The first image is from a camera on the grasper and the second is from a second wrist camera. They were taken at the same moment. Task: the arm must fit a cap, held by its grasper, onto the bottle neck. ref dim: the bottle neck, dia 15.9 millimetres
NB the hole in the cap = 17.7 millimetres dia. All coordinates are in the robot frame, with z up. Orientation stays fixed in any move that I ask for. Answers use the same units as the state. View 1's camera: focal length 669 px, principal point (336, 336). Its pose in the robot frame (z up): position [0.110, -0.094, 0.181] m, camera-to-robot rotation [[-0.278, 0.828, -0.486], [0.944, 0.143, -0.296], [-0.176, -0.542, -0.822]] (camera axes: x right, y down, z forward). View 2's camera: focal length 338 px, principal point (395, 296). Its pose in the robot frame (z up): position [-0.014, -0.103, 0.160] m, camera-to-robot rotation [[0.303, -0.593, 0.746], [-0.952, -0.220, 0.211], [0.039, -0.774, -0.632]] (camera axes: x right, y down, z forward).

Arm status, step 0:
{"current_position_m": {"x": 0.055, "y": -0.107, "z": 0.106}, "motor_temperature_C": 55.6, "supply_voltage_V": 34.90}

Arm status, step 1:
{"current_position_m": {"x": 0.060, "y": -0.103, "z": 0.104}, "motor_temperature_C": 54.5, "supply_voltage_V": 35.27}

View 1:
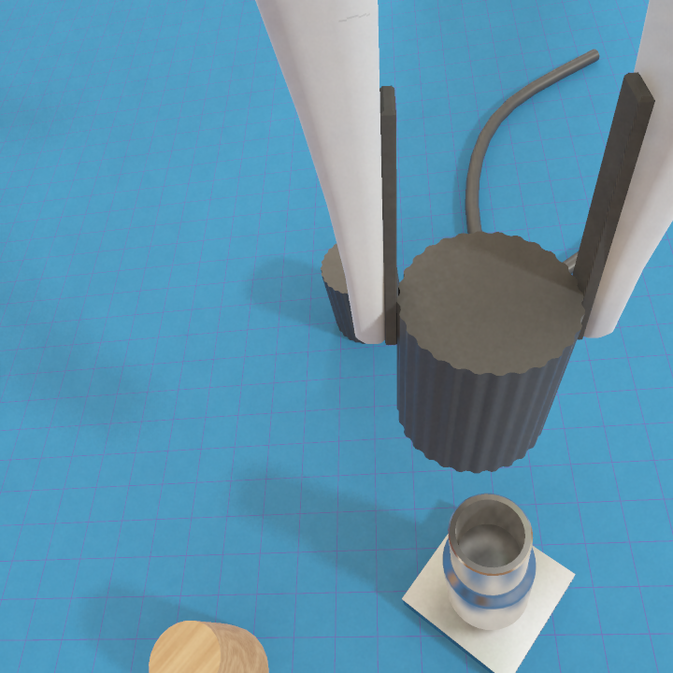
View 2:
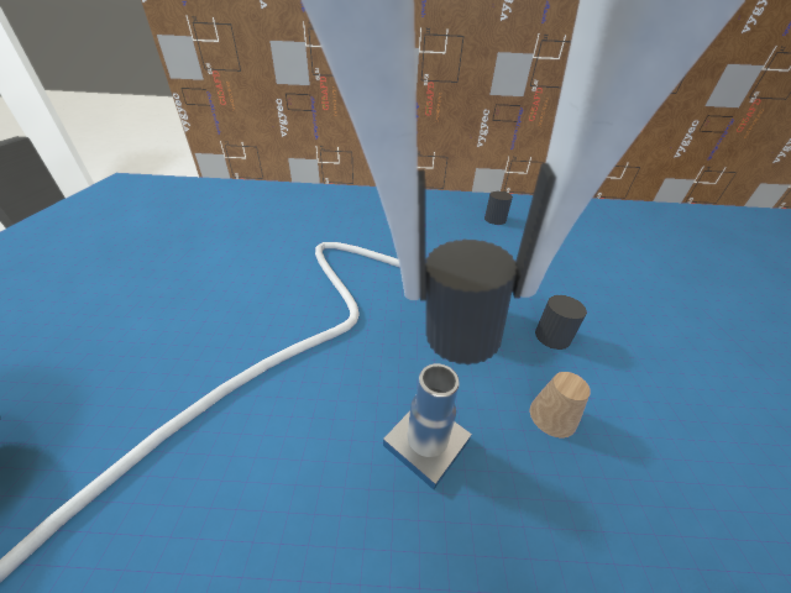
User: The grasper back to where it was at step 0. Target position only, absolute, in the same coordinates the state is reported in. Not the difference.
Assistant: {"x": 0.055, "y": -0.107, "z": 0.106}
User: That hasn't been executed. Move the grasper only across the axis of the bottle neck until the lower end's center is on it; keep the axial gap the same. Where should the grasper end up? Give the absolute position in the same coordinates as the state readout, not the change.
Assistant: {"x": 0.069, "y": -0.098, "z": 0.104}
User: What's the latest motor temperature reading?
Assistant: 54.5 C
